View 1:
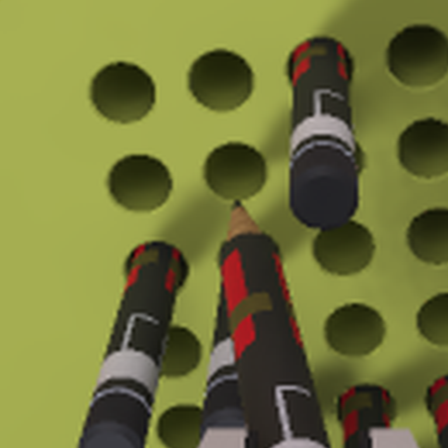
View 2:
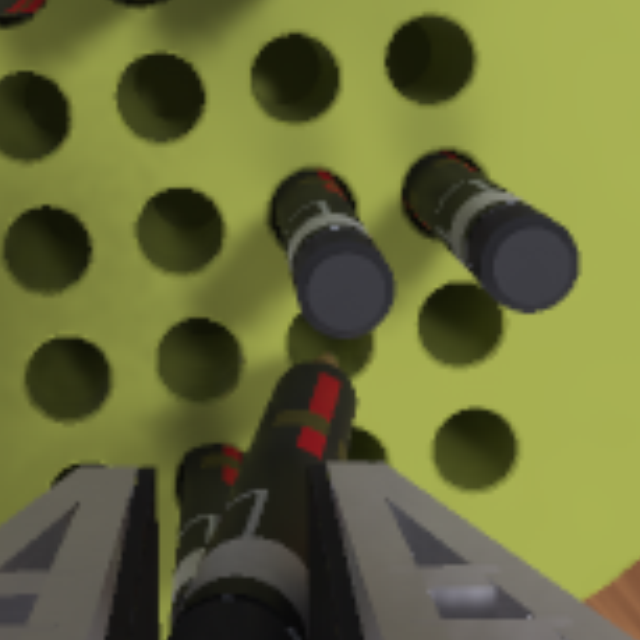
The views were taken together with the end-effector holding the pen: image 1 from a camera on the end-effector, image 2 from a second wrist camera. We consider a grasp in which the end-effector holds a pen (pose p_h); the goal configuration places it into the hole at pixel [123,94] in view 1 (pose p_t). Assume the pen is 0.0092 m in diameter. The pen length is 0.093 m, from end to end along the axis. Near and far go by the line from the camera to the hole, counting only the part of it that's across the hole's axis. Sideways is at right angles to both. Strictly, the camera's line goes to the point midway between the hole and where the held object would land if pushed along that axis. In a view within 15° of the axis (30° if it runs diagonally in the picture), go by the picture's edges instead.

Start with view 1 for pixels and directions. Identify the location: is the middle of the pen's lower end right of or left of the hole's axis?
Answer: Right

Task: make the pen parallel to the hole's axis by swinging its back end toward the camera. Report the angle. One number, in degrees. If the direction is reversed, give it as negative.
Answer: -3

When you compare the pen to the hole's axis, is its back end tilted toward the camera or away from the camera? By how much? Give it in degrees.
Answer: Toward, 3 degrees

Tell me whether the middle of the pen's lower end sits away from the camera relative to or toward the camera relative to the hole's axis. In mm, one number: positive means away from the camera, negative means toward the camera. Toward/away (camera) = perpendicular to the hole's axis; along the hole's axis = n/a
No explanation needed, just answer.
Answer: 9.6

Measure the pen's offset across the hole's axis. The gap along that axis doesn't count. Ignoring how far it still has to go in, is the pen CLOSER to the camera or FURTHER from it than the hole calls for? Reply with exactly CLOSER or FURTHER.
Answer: FURTHER

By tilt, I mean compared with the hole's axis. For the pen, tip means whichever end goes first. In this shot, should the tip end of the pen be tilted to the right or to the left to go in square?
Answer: It should be tilted to the right.
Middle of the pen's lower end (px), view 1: [236, 201]
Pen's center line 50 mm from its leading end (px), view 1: [271, 361]
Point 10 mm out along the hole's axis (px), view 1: [114, 114]
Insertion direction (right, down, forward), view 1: [0.00, -0.31, 0.95]
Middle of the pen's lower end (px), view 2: [329, 354]
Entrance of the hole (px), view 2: [475, 450]
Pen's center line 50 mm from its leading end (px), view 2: [286, 490]
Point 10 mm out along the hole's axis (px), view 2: [488, 474]
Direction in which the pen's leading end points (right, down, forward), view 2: [0.13, -0.18, 0.98]
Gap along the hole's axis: 10.0 mm
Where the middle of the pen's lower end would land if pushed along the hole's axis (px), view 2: [324, 336]
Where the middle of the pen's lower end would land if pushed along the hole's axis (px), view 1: [239, 177]
